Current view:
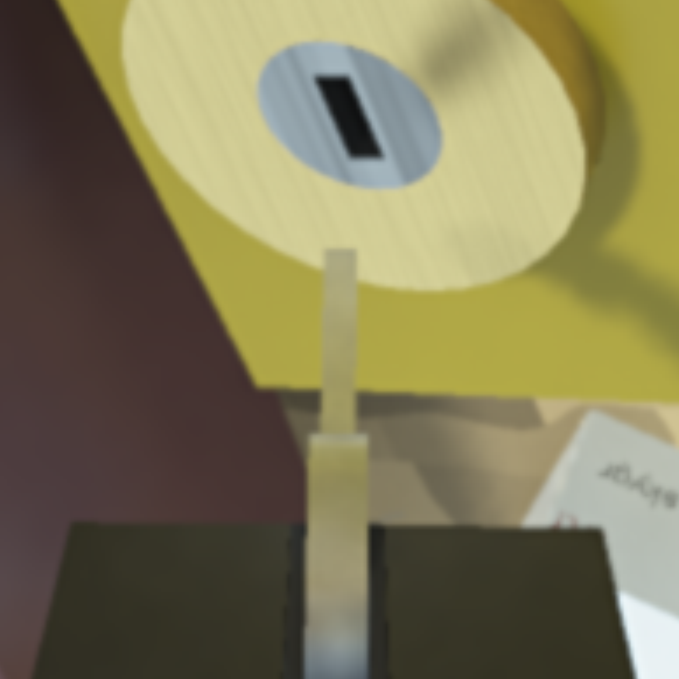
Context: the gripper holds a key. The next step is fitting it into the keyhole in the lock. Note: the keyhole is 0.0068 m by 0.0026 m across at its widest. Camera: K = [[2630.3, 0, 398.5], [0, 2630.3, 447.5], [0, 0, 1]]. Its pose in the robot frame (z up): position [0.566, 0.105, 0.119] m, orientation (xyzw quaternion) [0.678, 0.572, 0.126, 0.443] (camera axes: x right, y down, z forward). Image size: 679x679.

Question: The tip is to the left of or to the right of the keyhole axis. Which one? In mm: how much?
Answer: 3 mm right

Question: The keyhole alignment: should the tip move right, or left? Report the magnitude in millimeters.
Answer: 3 mm left

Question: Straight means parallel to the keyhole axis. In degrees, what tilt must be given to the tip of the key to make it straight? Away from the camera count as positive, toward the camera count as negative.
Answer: -14°

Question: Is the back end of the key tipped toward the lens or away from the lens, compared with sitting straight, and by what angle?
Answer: Toward the lens, 14°

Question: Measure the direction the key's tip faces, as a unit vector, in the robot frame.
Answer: [0.01, -0.37, -0.93]

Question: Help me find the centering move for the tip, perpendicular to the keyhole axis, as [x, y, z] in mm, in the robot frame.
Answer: [-4.4, -0.9, 0.0]

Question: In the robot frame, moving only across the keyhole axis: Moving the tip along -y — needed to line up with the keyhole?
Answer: Yes

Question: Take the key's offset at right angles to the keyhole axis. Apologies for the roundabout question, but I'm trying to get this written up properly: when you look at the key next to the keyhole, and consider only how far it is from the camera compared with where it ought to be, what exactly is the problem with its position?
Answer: It's too far from the camera

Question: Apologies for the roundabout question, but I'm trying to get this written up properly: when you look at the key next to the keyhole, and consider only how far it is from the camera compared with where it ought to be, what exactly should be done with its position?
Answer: Move it closer to the camera

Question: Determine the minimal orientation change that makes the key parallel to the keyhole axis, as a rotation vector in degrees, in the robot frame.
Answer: [22, 1, 0]

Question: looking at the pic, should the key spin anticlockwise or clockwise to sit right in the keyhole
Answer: anticlockwise

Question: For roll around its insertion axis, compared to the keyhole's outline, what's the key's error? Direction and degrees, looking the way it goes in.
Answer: Clockwise 19°

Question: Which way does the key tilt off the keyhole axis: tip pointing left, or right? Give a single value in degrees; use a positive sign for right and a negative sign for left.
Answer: -16

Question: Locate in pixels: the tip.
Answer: [340, 260]

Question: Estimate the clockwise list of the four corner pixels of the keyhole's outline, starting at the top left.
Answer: [312, 75], [349, 74], [385, 157], [349, 157]

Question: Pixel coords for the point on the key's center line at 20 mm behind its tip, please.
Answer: [337, 495]

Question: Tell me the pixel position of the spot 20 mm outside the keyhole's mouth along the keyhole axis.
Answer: [228, 352]

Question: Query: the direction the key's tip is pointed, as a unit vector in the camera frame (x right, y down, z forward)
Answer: [-0.01, -0.70, 0.71]

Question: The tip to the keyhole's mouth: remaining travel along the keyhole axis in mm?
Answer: 8 mm

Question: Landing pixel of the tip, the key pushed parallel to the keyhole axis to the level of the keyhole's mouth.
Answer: [385, 169]

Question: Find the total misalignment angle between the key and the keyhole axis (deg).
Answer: 22
